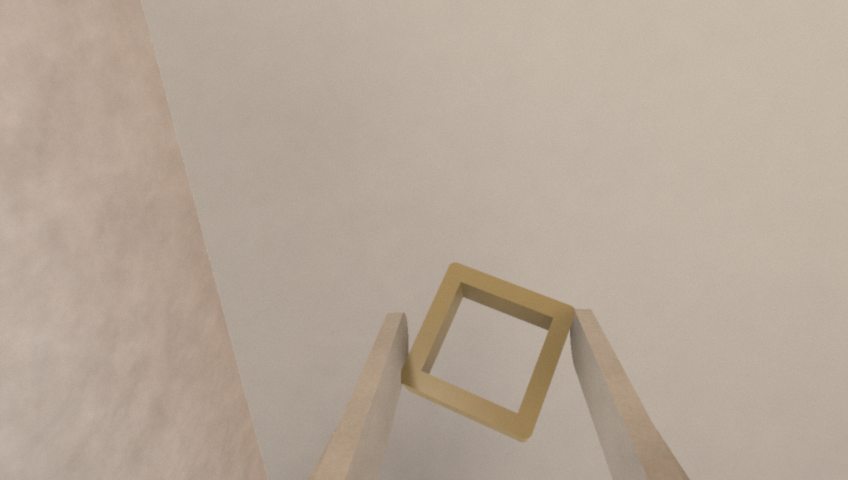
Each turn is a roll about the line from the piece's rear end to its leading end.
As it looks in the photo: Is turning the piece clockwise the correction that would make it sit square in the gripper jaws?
no

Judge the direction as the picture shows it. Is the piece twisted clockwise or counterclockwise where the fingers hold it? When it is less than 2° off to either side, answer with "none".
clockwise

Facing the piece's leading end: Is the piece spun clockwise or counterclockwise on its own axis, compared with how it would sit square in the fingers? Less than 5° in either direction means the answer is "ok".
counterclockwise

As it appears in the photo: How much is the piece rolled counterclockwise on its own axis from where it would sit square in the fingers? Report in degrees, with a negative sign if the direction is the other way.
-24
